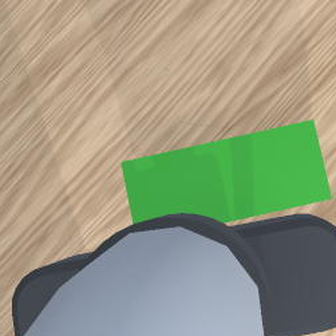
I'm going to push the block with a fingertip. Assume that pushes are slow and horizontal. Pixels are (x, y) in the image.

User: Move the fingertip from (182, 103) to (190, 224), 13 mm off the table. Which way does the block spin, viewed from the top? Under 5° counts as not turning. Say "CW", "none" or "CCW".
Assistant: CCW

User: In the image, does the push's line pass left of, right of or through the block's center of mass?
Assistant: Left of it

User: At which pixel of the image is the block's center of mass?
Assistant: (228, 181)

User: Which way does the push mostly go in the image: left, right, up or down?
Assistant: down
